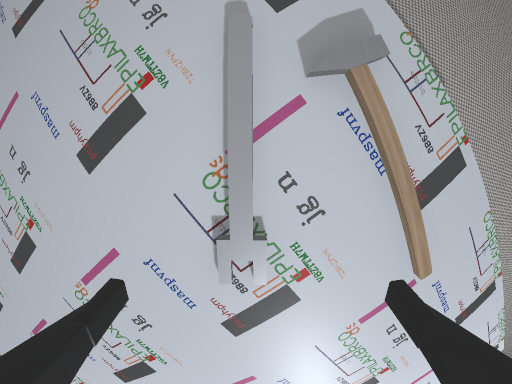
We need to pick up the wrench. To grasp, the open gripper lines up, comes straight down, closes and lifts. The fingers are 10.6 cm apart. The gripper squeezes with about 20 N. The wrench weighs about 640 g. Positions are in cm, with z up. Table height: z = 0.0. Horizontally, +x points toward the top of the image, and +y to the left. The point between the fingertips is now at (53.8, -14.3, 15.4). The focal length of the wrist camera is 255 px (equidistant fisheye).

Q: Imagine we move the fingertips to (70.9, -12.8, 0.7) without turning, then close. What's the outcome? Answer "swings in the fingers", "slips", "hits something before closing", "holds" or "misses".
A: swings in the fingers

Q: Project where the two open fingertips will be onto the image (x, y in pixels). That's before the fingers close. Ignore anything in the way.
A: (185, 23) and (298, 21)

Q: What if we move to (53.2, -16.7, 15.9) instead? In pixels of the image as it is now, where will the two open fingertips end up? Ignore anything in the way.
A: (182, 318) and (434, 302)

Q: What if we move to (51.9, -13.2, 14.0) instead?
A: (129, 305) and (346, 311)

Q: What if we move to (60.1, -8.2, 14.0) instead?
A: (29, 143) and (236, 125)

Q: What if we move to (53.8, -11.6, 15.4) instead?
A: (78, 281) and (325, 297)
